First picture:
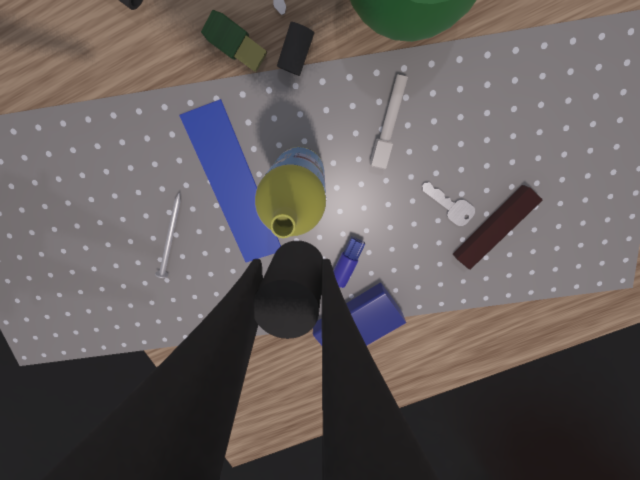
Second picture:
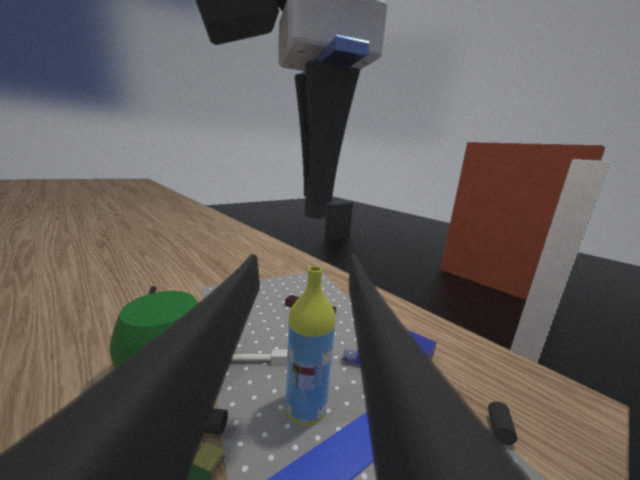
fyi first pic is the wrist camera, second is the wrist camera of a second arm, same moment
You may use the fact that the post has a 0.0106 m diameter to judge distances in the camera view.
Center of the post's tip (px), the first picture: (282, 226)
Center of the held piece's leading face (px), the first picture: (298, 264)
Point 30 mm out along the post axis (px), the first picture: (274, 253)
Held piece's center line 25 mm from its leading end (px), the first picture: (287, 304)
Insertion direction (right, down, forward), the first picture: [0.00, -0.34, 0.94]
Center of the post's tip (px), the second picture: (315, 268)
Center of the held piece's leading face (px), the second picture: (315, 215)
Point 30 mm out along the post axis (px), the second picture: (317, 230)
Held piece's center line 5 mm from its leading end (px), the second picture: (316, 208)
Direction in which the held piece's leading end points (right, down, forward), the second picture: [-0.09, 0.93, 0.36]
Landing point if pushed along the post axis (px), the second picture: (312, 264)
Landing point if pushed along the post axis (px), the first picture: (303, 226)
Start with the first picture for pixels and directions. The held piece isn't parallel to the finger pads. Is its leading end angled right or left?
Right
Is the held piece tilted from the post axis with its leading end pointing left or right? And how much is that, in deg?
Right, 3°
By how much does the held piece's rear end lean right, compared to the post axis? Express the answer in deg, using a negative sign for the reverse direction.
-3
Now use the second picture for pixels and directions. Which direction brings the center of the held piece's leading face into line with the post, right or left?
Right
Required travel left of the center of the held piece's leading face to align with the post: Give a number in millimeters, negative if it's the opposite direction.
-2
